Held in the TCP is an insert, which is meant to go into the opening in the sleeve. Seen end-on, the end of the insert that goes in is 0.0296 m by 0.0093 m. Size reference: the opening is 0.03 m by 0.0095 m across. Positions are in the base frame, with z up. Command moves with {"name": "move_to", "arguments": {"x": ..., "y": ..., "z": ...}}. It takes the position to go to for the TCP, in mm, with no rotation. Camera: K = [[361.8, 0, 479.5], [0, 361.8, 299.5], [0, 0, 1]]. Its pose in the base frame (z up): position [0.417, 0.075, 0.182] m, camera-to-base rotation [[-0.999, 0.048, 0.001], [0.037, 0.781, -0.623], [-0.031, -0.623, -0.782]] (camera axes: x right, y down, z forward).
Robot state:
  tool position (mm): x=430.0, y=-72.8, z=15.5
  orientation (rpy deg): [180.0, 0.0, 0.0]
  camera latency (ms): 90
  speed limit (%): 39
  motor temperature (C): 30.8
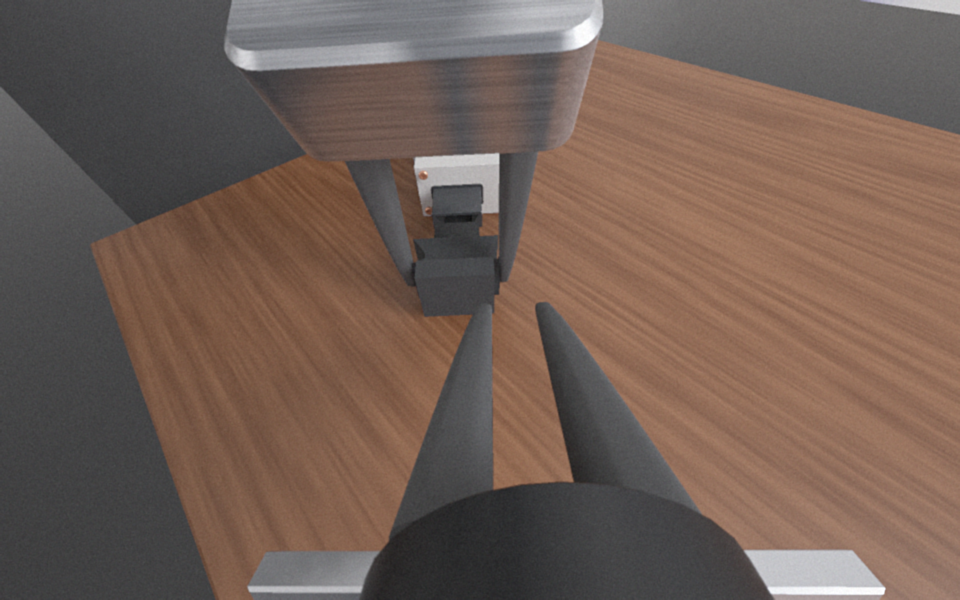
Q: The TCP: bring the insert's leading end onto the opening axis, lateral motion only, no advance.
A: {"name": "move_to", "arguments": {"x": 430.0, "y": -72.8, "z": 15.5}}

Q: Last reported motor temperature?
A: 30.8 C
